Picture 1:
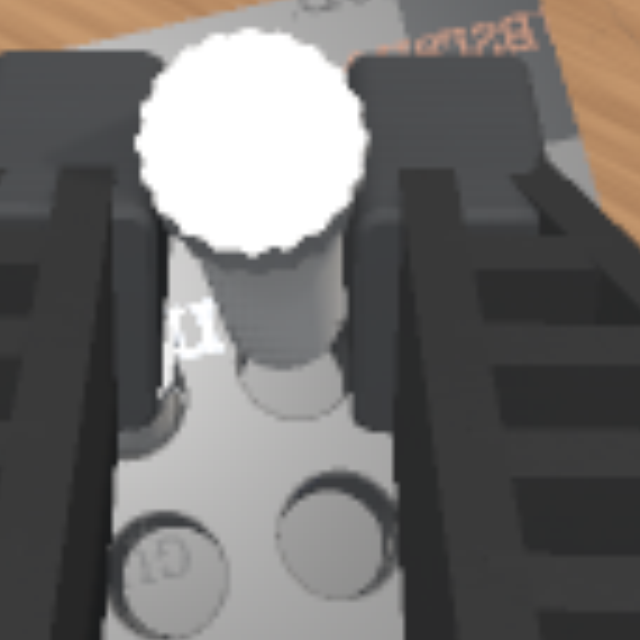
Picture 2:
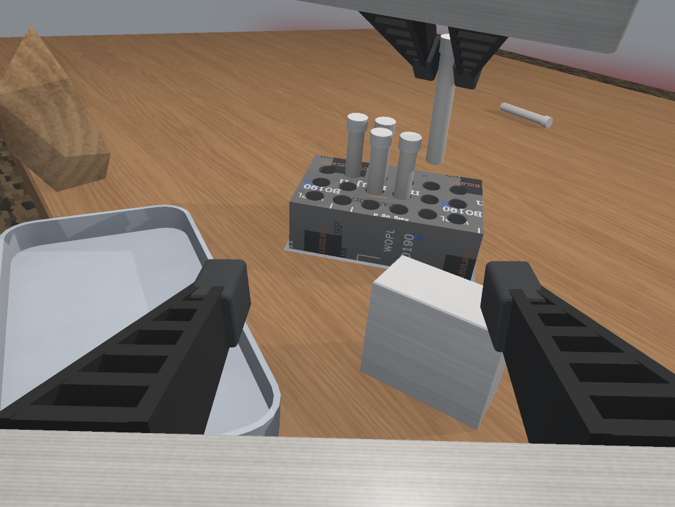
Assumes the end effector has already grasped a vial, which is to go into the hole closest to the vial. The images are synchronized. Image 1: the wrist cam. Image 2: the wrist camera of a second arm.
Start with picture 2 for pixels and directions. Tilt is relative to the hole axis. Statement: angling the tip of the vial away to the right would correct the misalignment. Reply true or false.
false

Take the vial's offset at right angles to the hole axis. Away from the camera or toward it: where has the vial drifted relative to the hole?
Away from it

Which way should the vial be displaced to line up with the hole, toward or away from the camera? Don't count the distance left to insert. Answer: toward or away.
toward

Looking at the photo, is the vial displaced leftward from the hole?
Yes
